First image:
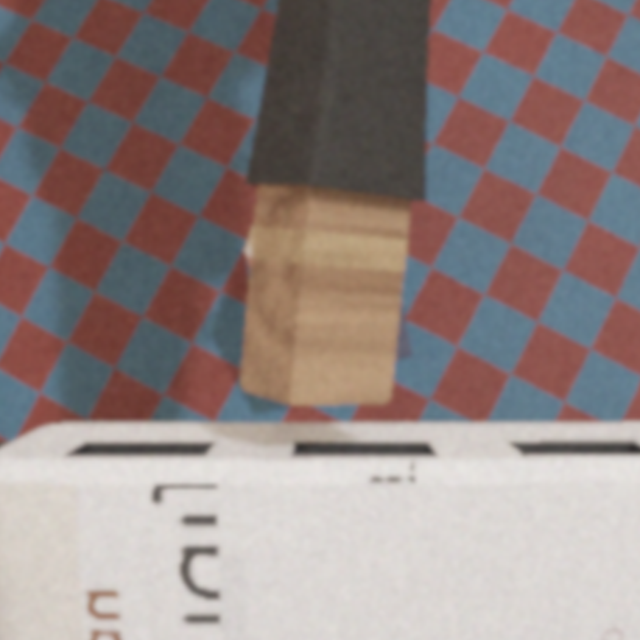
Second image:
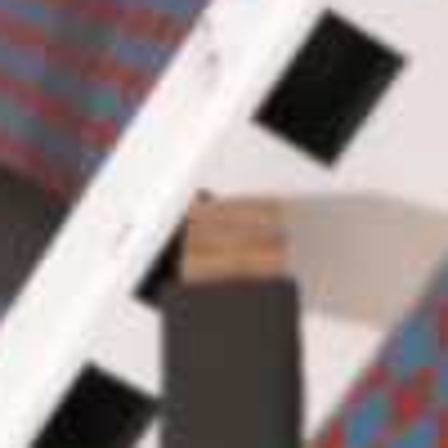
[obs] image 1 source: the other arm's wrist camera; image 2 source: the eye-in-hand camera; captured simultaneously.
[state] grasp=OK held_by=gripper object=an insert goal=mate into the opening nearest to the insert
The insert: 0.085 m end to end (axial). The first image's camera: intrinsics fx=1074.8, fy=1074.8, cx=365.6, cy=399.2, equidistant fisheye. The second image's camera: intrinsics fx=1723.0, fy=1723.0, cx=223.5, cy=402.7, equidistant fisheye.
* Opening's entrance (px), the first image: (363, 448)
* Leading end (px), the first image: (315, 397)
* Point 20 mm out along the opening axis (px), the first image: (363, 268)
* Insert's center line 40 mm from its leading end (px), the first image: (350, 37)
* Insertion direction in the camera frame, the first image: [0.00, 0.99, 0.10]
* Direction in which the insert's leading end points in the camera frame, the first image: [-0.10, 0.98, 0.15]
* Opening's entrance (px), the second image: (206, 266)
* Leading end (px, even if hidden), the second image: (238, 250)
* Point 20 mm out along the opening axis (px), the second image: (217, 343)
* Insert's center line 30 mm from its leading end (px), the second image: (233, 389)
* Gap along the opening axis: 5.8 mm
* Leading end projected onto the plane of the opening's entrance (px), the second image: (234, 230)
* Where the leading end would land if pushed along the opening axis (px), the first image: (315, 448)
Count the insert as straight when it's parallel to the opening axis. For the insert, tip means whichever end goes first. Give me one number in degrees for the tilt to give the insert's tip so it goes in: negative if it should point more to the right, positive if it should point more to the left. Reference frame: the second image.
+5.6°
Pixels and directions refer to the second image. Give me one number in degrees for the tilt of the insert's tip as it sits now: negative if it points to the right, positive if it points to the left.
-5.6°
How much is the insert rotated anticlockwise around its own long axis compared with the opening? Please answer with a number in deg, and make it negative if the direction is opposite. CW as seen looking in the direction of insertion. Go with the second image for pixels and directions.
+37.7
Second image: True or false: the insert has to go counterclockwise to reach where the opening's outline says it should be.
False.
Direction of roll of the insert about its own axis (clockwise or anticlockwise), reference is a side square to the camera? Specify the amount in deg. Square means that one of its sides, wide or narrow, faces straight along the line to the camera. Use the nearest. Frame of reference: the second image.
Anticlockwise, 6.2°
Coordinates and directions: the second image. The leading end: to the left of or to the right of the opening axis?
Right
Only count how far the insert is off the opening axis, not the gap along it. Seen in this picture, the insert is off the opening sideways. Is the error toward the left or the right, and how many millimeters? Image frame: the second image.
Toward the right, 3.8 mm
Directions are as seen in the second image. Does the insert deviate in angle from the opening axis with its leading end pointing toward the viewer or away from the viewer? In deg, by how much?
Toward, 2.3°
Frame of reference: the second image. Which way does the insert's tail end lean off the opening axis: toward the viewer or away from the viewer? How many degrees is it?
Away, 2.3°
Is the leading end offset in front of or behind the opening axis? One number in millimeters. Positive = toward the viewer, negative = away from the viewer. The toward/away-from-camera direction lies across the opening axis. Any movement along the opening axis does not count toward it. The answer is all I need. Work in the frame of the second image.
+3.7
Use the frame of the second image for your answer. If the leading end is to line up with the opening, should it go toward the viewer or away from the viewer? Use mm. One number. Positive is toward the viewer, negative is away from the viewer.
-3.7
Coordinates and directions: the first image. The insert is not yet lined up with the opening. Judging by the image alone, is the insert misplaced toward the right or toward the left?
Toward the left
